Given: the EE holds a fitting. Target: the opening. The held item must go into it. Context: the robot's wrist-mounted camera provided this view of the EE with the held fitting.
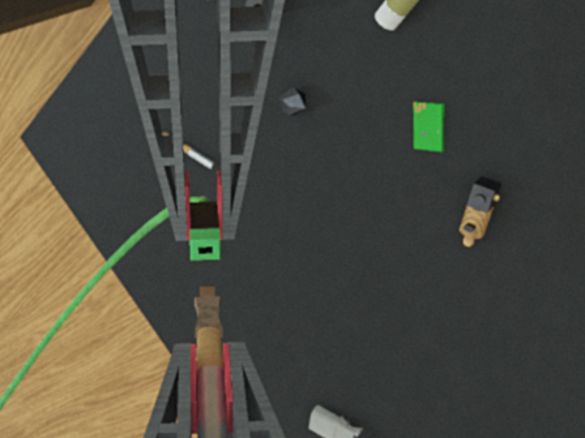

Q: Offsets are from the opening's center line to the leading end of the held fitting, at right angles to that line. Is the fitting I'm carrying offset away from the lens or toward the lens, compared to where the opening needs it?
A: It's offset away from the lens.

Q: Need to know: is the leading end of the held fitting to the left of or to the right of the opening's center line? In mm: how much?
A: right, 0.1 mm

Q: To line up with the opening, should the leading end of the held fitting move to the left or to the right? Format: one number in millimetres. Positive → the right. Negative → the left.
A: -0.1

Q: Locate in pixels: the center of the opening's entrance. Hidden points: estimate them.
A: [205, 250]

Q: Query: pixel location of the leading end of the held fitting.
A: [207, 289]

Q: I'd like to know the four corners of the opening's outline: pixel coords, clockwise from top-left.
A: [197, 246], [212, 246], [213, 253], [198, 254]

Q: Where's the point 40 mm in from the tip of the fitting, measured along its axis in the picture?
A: [211, 400]

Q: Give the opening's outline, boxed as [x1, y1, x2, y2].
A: [197, 246, 213, 254]

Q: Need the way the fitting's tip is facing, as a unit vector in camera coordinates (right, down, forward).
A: [-0.01, -0.50, 0.87]

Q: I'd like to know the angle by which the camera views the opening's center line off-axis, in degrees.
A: 30.1°

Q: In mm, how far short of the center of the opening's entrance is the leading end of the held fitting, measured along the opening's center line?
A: 17.7 mm

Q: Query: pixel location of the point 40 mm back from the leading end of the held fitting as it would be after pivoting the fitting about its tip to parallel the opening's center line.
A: [211, 400]

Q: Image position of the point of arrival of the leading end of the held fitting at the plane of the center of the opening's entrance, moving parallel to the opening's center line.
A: [205, 253]

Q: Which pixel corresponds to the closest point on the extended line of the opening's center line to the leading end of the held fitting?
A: [206, 286]

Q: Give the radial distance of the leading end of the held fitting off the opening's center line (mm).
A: 1.0 mm
